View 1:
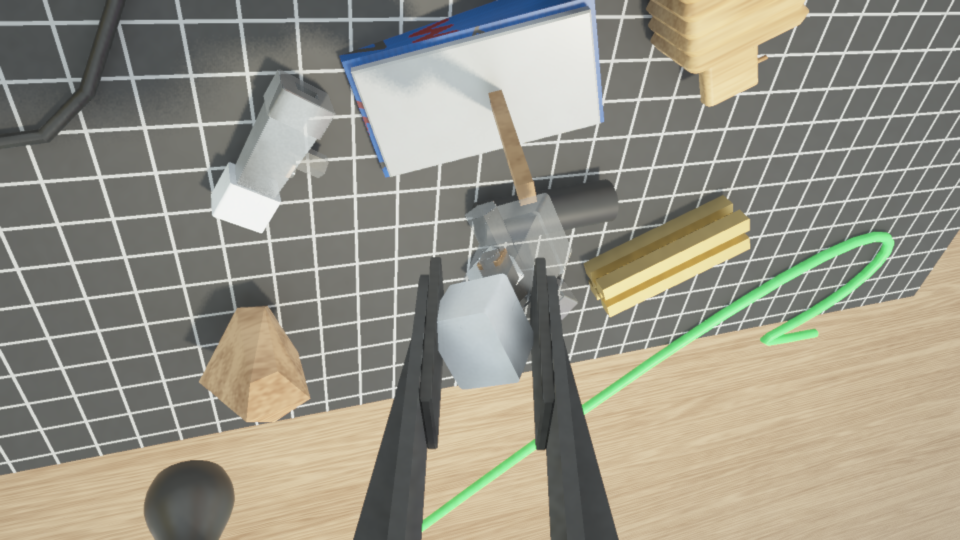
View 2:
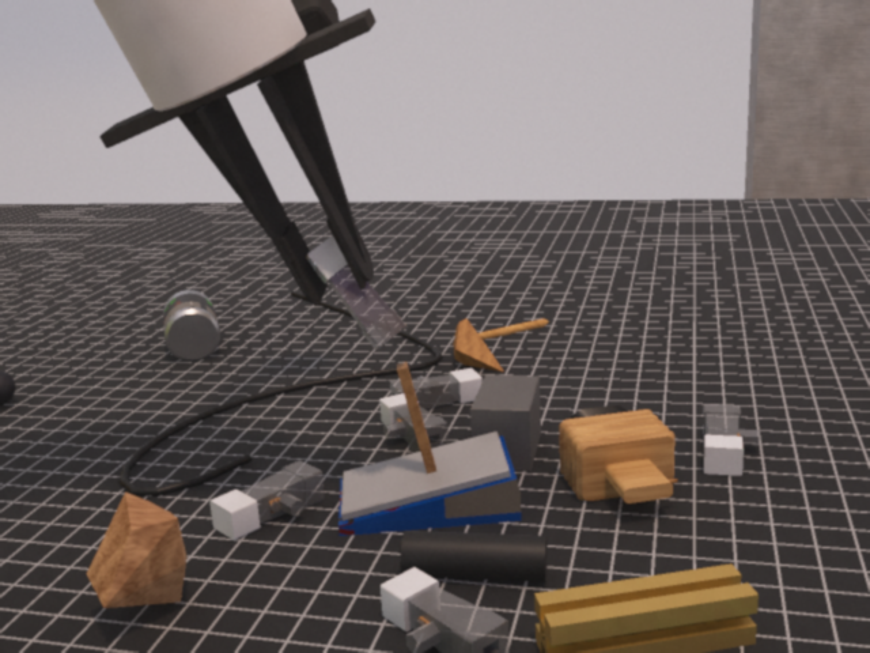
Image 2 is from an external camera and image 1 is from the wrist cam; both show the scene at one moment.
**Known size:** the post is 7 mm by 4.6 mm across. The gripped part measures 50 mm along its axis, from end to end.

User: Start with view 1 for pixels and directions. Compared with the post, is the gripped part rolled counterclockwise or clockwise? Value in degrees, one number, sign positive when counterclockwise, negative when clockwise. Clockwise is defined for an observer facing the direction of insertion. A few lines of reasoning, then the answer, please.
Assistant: Across its leading end, its midline runs from (520, 199) to (546, 258)
Matched to the post, that would run from (528, 198) to (538, 259)
So it's rolled about 15° counterclockwise
Answer: 15

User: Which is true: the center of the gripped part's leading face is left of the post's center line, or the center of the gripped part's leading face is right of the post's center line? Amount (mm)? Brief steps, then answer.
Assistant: Leading end at (533, 229), post at (527, 193)
Gap along the axis ≈ 13.9 mm
Pushed straight on, it lands at (523, 197)
Its miss has a component of 4.5 px left
Scale that way ≈ 3.7 px/mm
Offset = 4.5 / 3.7 = 1.2 mm
Answer: 1.2 mm left

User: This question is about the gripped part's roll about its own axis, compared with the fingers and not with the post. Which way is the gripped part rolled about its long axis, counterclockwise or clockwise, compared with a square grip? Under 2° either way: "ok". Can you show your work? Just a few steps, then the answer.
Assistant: Across its leading end, its midline runs from (520, 199) to (546, 258)
Square in the fingers, that would run from (535, 198) to (531, 258)
So it's rolled about 25° counterclockwise
Answer: counterclockwise

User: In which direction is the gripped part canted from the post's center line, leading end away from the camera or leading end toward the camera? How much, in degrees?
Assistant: 17° away

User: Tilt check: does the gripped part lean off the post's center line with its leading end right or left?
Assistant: right

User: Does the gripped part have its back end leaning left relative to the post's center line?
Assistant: yes

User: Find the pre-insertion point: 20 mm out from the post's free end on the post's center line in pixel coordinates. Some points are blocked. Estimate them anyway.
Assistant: (542, 241)

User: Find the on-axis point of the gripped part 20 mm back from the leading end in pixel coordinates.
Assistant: (512, 271)

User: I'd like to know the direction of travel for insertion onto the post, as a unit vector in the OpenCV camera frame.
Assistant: [-0.14, -0.68, 0.72]

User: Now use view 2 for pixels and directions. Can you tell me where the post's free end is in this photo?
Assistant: (401, 365)

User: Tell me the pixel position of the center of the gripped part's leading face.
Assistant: (391, 338)

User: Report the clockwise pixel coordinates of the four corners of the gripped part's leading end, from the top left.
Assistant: (375, 349), (402, 328), (407, 326), (379, 348)

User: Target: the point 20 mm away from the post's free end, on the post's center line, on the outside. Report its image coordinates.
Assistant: (390, 323)

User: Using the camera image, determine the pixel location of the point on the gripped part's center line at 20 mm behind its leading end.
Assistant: (362, 301)

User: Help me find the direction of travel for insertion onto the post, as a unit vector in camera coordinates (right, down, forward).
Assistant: [0.25, 0.92, 0.32]

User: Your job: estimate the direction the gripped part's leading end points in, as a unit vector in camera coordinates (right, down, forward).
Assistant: [0.62, 0.79, 0.06]

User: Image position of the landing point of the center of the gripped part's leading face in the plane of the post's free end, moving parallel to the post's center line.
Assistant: (399, 367)

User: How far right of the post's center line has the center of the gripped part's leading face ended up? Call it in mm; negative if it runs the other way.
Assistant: -1.2

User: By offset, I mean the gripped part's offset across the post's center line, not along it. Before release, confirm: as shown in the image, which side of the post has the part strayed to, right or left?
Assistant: Left
